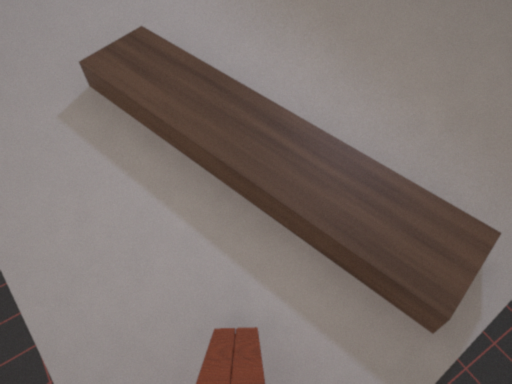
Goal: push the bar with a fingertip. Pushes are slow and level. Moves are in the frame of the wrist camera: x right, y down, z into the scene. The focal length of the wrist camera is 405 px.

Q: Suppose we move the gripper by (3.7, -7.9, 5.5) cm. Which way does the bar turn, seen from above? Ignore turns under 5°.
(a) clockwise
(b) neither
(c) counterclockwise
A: c
